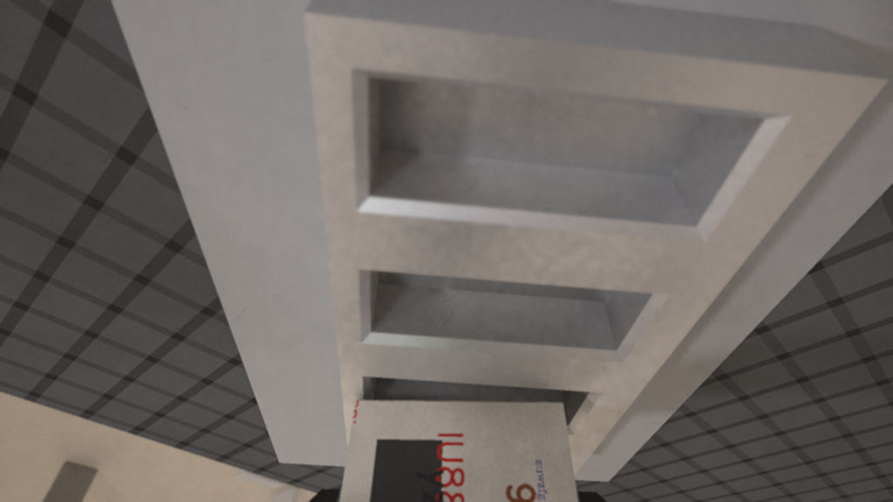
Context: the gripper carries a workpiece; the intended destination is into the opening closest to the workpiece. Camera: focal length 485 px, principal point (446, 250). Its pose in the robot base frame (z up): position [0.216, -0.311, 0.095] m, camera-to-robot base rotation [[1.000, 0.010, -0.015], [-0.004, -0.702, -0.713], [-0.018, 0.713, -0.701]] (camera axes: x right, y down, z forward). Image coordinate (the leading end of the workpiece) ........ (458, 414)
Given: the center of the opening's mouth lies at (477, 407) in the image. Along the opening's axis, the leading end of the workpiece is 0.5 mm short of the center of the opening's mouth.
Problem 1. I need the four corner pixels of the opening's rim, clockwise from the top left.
(370, 380), (593, 395), (569, 431), (370, 418)
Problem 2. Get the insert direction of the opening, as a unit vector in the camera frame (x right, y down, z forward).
[0.02, -0.71, 0.70]
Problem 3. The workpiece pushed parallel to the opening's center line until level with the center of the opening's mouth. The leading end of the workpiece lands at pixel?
(458, 412)
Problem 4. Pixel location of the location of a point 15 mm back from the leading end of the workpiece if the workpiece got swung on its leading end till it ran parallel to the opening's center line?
(458, 467)
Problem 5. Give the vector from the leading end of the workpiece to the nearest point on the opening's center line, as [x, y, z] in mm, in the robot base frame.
[5.2, 3.3, 0.0]
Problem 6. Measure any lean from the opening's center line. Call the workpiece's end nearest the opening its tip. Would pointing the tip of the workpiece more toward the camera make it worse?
Yes
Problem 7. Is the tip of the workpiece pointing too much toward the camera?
Yes
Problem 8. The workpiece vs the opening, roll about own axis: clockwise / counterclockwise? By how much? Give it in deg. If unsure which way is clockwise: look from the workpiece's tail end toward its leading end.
7° counterclockwise
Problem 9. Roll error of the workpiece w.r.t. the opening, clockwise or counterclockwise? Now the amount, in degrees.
7° counterclockwise
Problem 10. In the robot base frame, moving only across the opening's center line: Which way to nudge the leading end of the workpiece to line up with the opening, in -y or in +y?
+y
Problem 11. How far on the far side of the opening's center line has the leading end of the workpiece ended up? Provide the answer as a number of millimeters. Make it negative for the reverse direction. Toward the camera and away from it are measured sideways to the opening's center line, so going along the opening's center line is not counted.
+3.1
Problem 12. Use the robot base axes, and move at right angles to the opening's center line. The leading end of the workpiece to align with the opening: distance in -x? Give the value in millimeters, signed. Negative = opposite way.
-5.2
